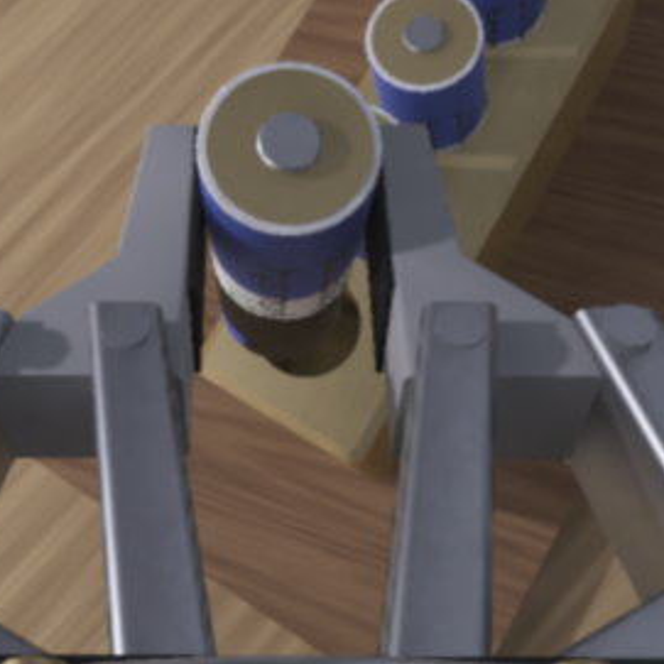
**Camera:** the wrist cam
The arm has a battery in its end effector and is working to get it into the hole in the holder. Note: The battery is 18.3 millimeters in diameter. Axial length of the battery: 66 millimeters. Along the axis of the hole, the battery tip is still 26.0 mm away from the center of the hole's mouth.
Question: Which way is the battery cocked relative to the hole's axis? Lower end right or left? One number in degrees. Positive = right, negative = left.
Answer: -11

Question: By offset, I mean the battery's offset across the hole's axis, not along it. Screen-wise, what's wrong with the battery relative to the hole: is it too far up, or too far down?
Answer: It's too far down on the screen.
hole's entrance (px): x=306, y=323
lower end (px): x=280, y=300
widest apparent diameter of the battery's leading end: 121 px
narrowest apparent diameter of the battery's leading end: 117 px
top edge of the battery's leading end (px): x=279, y=241
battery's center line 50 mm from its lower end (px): x=286, y=193
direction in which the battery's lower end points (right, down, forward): [0.02, 0.34, 0.94]
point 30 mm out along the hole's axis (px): x=275, y=283
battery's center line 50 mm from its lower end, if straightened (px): x=201, y=202
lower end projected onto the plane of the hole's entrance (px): x=306, y=332
